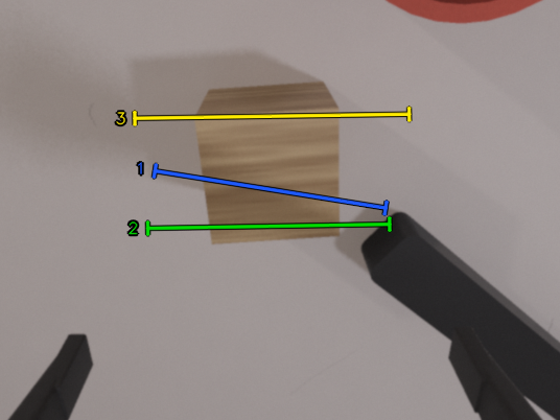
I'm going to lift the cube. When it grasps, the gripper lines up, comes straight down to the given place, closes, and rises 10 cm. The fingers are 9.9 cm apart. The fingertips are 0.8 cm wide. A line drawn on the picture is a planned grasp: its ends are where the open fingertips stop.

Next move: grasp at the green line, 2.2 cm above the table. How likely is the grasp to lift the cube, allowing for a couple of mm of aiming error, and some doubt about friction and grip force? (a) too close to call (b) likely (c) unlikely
c
